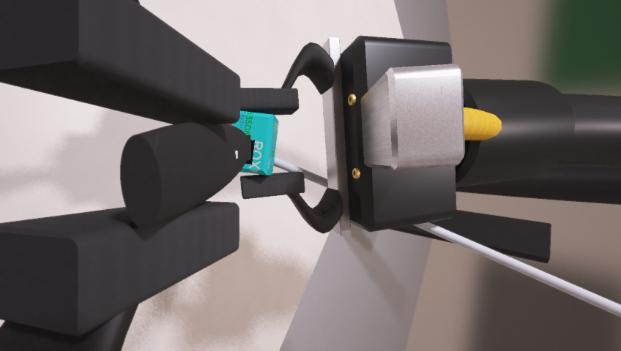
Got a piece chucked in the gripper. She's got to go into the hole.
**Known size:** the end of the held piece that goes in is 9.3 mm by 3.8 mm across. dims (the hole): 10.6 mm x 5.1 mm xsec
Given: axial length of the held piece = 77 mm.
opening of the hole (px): [247, 151]
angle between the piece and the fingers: 22 deg
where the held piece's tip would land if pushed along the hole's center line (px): [251, 148]
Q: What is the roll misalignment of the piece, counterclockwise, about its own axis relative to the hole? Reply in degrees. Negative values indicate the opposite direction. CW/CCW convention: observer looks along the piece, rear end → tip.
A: 6
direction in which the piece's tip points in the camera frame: [-0.09, -0.16, 0.98]
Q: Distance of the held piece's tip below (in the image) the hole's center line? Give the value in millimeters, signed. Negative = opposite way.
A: -1.8
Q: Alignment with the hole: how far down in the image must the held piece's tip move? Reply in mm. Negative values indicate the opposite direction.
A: 1.8
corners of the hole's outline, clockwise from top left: [243, 138], [254, 140], [252, 164], [240, 163]
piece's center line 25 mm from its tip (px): [234, 151]
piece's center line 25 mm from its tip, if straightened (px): [224, 138]
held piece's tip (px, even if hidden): [246, 146]
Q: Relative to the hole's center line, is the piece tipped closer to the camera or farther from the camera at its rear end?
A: closer
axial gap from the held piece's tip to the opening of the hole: 8.9 mm
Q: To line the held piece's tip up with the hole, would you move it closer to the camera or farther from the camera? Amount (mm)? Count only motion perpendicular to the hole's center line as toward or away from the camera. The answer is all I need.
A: 1.3 mm farther
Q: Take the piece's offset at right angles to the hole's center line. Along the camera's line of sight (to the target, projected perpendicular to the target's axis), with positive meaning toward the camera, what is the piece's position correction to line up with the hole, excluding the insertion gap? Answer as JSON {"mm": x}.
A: {"mm": -1.3}
